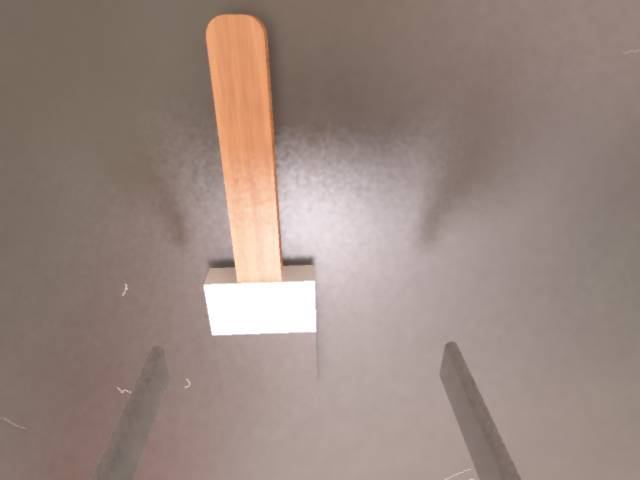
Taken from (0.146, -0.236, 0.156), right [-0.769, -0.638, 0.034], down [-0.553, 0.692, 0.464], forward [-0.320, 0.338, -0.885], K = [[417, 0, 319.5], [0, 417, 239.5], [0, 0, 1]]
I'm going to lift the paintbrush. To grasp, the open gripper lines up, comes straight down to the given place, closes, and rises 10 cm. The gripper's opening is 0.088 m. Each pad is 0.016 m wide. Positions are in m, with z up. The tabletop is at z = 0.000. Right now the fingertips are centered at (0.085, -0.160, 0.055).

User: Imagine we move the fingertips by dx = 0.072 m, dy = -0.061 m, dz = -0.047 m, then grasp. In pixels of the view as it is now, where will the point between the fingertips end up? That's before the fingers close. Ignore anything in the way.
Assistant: (248, 37)

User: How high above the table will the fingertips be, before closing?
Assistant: 0.008 m

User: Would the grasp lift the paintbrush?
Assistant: Yes

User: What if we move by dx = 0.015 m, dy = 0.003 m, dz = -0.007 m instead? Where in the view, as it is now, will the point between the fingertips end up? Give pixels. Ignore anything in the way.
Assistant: (264, 328)

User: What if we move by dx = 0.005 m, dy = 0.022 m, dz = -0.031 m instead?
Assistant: (261, 331)
